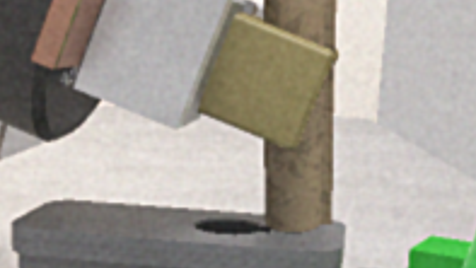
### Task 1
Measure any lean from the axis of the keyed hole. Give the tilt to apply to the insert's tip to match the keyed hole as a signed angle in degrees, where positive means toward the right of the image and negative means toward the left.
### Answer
-4°
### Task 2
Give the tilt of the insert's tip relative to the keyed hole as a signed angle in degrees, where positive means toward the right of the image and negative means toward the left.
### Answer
+4°
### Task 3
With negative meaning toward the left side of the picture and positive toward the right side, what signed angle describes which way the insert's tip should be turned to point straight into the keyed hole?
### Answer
-4°
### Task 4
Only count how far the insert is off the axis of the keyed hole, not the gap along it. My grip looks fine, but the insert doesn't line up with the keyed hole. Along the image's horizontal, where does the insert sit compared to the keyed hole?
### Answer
To the right of it.
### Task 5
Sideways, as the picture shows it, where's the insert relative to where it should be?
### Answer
Too far right
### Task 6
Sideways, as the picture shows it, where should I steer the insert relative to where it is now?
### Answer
Further left
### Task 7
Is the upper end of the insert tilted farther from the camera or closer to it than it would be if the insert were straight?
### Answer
closer
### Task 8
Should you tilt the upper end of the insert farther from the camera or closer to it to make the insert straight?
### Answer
farther
